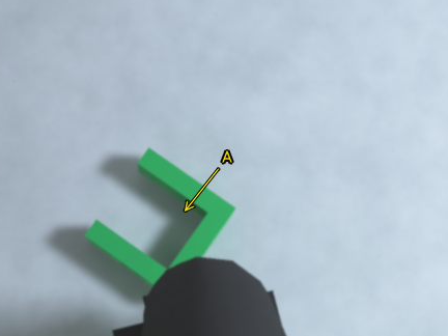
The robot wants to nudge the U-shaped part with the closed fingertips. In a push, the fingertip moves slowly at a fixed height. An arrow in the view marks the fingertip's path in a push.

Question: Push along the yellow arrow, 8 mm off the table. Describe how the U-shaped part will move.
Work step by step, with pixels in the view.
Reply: The push goes from (218, 168) to (185, 210).
In the view, it goes mostly down.
The center of mass is at (169, 230).
The push's line passes through the center of mass.
Pushing down, through the center of mass, slides it with almost no turn.
Answer: It slides along with almost no turn.
